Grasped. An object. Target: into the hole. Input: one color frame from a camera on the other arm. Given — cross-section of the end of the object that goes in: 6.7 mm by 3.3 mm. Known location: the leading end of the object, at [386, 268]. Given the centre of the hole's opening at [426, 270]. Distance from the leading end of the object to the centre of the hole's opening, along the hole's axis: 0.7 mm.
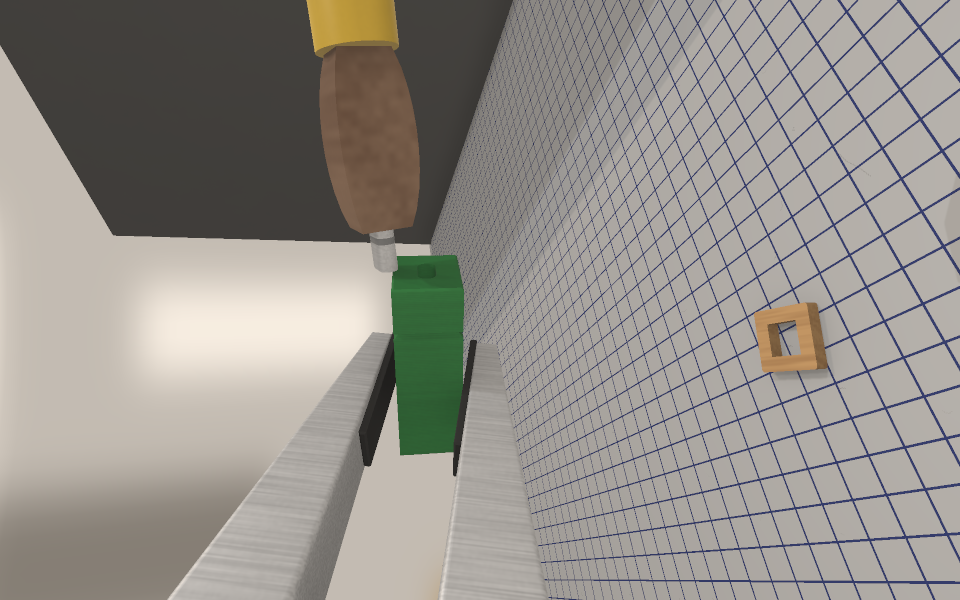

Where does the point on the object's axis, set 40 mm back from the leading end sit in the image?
[352, 21]

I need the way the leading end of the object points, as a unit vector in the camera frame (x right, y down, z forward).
[0.07, 0.95, 0.32]

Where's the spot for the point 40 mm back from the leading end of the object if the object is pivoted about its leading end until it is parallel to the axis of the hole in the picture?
[370, 16]

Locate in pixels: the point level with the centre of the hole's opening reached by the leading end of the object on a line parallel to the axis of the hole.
[386, 272]

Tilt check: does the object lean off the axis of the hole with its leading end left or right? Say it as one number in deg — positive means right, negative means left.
4

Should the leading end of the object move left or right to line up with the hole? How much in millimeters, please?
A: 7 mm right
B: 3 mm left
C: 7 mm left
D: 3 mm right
A

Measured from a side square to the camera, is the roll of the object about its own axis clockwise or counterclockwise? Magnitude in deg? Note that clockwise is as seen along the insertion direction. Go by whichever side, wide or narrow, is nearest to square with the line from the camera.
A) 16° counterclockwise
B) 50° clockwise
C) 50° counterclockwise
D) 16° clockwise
A

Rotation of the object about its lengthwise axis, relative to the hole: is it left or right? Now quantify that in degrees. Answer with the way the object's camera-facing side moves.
right, 21°

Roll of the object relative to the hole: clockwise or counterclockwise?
counterclockwise

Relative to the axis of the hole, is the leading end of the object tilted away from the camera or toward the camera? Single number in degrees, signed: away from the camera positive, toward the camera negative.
-9

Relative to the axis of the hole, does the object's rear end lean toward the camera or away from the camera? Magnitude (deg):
away, 9°

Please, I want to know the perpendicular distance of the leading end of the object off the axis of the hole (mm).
7 mm
